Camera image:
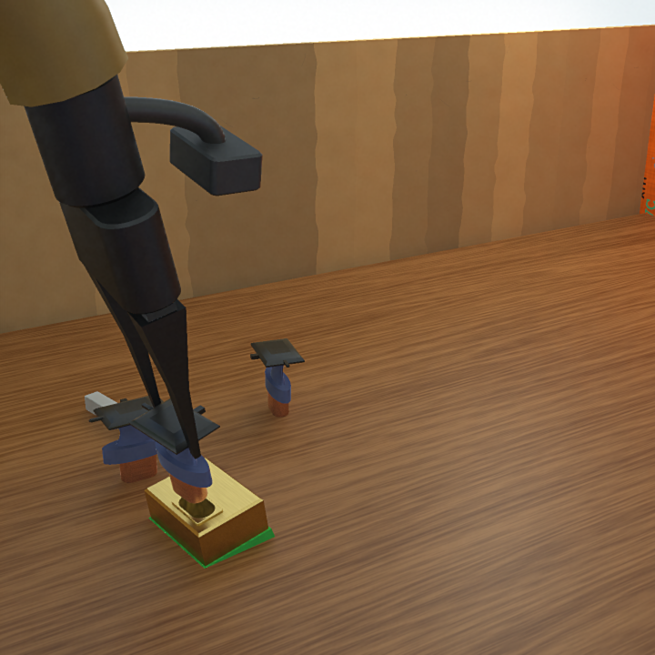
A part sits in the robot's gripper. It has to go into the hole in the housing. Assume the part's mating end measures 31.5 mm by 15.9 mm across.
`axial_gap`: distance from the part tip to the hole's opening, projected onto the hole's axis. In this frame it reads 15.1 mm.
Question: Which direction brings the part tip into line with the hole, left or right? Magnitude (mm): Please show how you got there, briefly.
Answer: Tip at (190, 491), hole at (196, 505)
Gap along the axis ≈ 15.1 mm
Pushed straight in, it lands at (194, 508)
Its miss has a component of 3.2 px left
Scale that way ≈ 1.39 px/mm
Offset = 3.2 / 1.39 = 2.3 mm
So: 2.3 mm right

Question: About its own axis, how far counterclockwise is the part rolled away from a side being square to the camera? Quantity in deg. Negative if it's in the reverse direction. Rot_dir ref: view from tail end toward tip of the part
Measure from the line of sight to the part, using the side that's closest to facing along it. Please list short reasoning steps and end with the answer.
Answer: Across its tip, its midline runs from (182, 497) to (198, 486)
Square to the camera, that would run from (180, 494) to (200, 489)
So it's rolled about 29° counterclockwise
So: +29

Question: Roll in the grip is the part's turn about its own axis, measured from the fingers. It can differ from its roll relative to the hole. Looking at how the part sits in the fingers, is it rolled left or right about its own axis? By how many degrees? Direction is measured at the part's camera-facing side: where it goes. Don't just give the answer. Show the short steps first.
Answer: Across its tip, its midline runs from (182, 497) to (198, 486)
Square in the fingers, that would run from (180, 496) to (199, 487)
So it's rolled about 13° right
So: 13° right

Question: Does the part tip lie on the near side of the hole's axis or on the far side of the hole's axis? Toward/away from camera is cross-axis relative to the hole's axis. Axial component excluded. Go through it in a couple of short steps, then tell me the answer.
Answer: Tip at (190, 491), hole at (196, 505)
Gap along the axis ≈ 15.1 mm
Pushed straight in, it lands at (194, 508)
Its miss has a component of 2.6 px to the near side
Scale that way ≈ 0.82 px/mm
Offset = 2.6 / 0.82 = 3.2 mm
So: Near side

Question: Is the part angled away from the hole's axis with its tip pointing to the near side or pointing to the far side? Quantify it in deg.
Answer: 4° to the far side

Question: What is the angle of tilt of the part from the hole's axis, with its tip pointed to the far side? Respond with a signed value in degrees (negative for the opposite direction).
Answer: +4

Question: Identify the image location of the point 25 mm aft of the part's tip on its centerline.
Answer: (183, 465)

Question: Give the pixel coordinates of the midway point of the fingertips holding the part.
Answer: (176, 432)

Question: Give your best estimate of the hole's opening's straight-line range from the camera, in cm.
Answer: 69.3 cm

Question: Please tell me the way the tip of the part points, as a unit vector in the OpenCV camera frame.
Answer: [0.11, 0.85, 0.51]

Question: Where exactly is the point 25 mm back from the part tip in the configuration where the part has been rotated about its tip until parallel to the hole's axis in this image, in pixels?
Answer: (184, 463)
